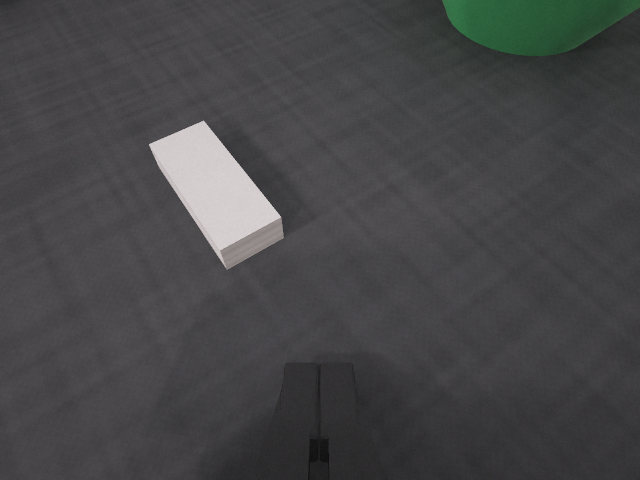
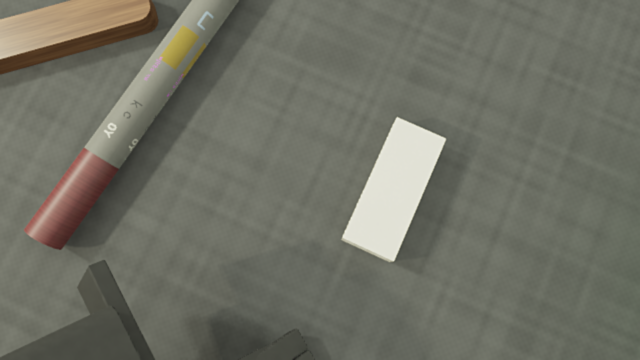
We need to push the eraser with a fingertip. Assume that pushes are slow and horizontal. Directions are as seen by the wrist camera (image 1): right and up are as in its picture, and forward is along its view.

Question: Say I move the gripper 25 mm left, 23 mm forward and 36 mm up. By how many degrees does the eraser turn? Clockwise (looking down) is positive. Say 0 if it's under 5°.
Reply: 0

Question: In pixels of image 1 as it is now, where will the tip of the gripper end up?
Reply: (243, 241)

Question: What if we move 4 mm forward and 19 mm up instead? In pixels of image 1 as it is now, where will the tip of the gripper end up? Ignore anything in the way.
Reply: (319, 302)

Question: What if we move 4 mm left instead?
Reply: (304, 373)

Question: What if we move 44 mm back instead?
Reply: (318, 453)
